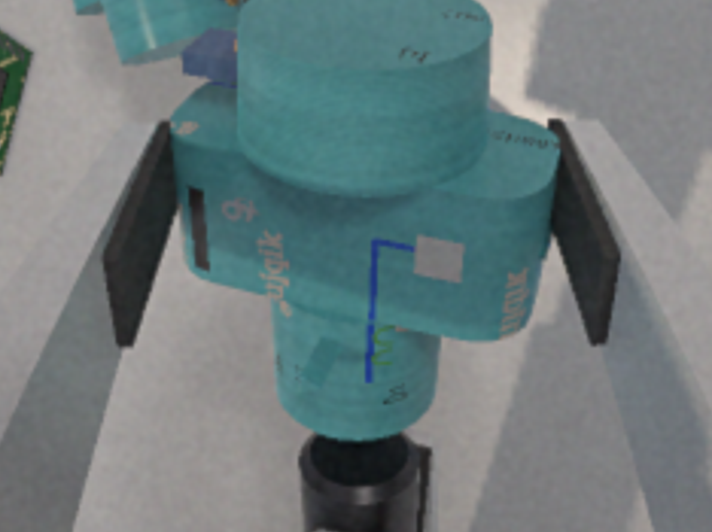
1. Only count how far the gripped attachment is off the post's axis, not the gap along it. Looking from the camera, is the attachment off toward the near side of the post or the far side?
Far side
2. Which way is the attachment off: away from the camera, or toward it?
away
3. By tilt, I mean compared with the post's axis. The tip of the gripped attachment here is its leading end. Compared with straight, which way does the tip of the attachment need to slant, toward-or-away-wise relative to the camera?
Toward the camera
